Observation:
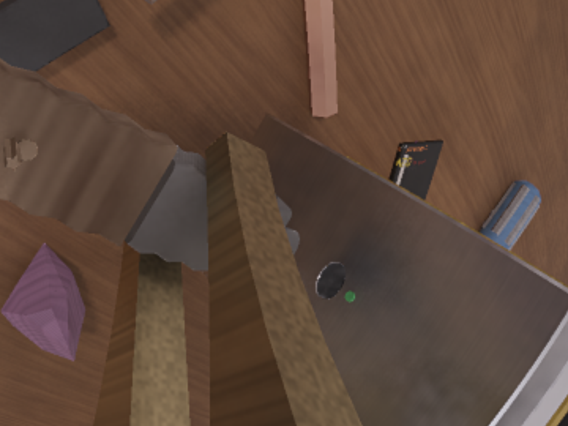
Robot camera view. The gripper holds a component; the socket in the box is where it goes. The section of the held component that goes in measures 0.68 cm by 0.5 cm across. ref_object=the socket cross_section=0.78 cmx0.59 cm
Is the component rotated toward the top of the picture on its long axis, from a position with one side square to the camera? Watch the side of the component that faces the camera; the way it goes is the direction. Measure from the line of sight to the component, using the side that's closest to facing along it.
No

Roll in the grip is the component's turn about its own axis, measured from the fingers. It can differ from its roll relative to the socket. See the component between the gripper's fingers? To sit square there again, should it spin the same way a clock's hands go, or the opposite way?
It should spin the same way as a clock's hands, by 31°.

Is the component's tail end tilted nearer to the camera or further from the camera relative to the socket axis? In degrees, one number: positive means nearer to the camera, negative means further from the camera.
-8

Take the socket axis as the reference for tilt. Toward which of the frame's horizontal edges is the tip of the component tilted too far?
Toward the bottom edge

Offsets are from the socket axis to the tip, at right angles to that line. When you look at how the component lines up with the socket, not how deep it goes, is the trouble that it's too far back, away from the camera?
Yes

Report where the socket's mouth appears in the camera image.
(330, 280)

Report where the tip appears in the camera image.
(288, 247)

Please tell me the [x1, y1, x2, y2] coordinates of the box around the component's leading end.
[276, 230, 299, 263]

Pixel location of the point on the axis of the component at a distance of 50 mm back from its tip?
(39, 147)

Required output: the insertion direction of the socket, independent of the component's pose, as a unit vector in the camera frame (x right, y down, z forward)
[0.73, 0.36, 0.58]

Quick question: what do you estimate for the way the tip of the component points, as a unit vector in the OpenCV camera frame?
[0.80, 0.39, 0.46]

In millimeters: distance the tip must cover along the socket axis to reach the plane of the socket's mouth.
10.7 mm

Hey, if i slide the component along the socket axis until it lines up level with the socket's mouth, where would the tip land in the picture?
(320, 257)
